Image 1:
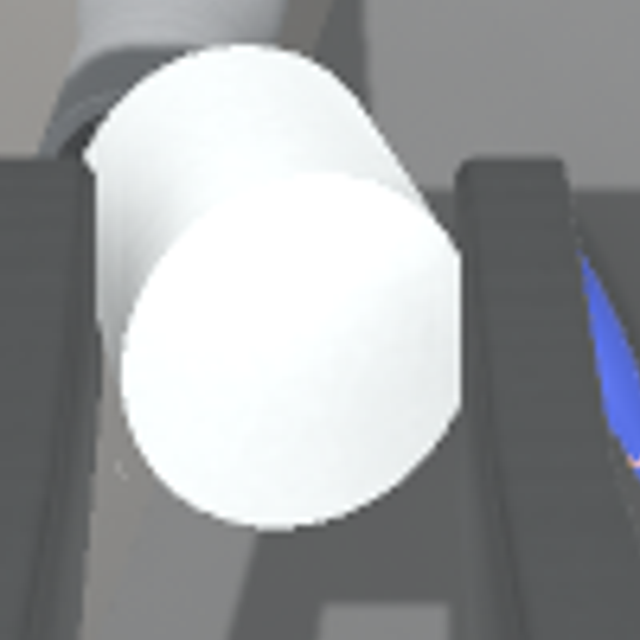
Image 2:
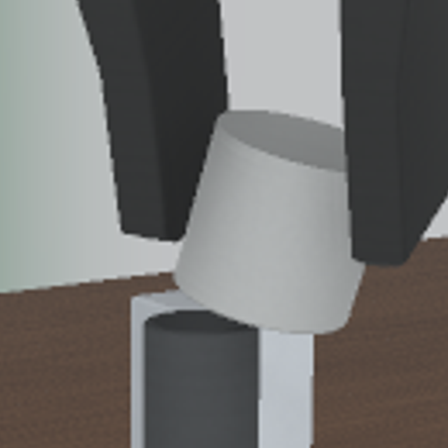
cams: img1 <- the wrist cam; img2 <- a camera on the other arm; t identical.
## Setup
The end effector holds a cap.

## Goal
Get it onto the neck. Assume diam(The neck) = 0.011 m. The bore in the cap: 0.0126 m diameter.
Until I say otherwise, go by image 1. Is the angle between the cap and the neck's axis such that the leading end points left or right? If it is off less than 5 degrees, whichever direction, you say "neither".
Left

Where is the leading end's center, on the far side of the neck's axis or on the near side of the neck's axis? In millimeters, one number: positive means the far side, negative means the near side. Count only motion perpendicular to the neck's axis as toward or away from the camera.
-2.0

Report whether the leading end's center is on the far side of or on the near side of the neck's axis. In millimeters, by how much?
2.0 mm to the near side
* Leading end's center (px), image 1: (229, 196)
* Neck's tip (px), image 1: (132, 191)
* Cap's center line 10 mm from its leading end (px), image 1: (273, 291)
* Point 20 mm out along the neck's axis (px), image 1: (79, 392)
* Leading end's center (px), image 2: (259, 298)
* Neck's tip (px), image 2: (201, 321)
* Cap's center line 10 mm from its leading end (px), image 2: (289, 198)
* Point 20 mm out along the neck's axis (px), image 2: (203, 108)
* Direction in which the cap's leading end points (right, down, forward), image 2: [-0.19, 0.88, 0.44]
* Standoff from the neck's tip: 2.4 mm
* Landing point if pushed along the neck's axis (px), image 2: (259, 323)
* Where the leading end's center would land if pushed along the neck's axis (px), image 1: (232, 177)

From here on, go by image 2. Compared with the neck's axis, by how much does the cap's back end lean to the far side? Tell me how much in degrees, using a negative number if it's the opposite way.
-7

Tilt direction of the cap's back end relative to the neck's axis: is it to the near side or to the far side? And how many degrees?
7 degrees to the near side
